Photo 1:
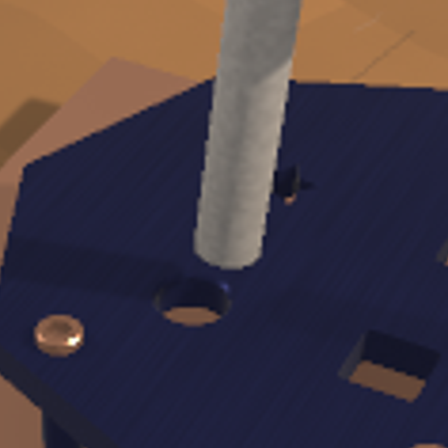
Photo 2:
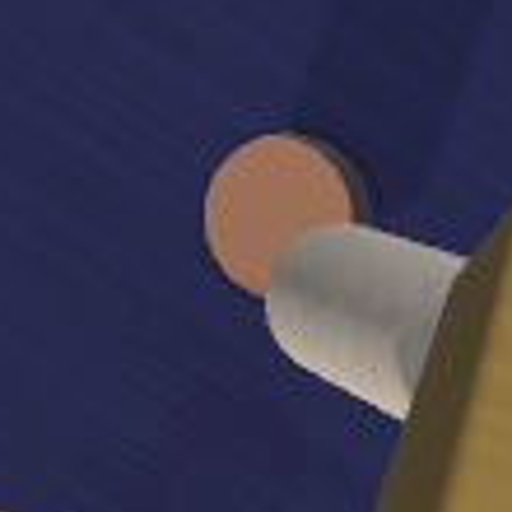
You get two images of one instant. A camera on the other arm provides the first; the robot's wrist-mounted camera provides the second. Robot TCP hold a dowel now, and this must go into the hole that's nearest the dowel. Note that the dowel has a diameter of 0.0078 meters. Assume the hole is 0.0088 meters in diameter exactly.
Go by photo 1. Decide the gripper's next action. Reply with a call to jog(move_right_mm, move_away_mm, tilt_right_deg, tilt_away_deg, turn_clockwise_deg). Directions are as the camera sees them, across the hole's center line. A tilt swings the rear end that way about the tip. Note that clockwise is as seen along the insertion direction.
jog(-3.8, -1.7, -4, -1, 0)
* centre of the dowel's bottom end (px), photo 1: (227, 247)
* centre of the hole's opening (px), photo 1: (192, 298)
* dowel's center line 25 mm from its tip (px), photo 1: (255, 57)
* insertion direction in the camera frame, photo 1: [-0.01, 0.67, 0.74]
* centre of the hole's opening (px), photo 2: (292, 218)
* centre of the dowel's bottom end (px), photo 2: (343, 300)
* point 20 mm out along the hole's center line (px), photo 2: (396, 223)
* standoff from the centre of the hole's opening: 6.5 mm
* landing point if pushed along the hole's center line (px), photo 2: (312, 296)
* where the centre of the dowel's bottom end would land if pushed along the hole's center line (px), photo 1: (224, 290)
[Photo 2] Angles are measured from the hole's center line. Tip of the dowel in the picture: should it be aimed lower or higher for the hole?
lower
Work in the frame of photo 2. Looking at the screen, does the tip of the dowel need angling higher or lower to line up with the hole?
Lower
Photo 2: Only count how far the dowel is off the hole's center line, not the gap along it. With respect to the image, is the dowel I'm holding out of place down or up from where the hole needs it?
down
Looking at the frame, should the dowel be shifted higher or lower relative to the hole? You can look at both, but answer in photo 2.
Higher
